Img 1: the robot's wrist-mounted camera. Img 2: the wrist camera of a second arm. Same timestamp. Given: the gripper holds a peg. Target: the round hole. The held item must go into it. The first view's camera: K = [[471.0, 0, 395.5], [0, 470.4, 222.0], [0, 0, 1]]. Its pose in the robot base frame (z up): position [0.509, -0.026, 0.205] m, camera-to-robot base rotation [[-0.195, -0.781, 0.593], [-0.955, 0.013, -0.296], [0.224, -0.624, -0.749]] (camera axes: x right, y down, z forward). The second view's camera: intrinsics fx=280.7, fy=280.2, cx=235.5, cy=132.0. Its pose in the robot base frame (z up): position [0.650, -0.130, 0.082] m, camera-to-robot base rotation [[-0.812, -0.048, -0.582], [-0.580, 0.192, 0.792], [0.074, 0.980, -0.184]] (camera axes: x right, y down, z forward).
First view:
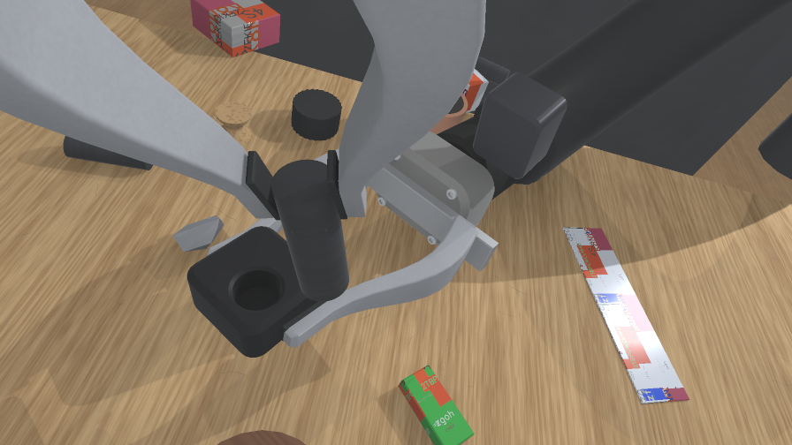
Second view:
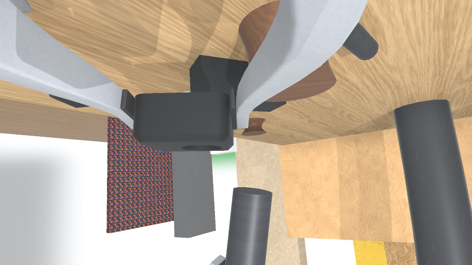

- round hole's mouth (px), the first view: (257, 287)
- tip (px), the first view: (324, 280)
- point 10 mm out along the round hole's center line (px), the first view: (255, 270)
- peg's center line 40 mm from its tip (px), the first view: (304, 184)
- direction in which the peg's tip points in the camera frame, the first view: [0.01, 0.65, 0.76]
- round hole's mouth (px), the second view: (202, 148)
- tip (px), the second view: (252, 190)
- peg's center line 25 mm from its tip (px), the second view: (245, 258)
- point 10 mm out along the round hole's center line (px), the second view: (201, 172)
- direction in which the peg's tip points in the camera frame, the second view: [0.11, -0.99, 0.04]
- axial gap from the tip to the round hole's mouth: 1.7 cm
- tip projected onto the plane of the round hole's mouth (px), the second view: (251, 144)
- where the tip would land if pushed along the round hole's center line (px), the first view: (321, 311)
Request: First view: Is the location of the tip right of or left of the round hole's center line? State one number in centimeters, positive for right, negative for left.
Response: +2.1
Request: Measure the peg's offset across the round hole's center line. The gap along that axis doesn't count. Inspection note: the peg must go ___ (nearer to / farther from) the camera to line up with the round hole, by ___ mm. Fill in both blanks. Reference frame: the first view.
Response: Farther from, 9 mm
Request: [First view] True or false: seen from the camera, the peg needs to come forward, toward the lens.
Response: False
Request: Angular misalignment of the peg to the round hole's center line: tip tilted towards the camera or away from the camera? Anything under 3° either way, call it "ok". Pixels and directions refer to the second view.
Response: towards
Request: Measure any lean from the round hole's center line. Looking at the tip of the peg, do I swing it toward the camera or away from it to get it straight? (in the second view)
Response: Away
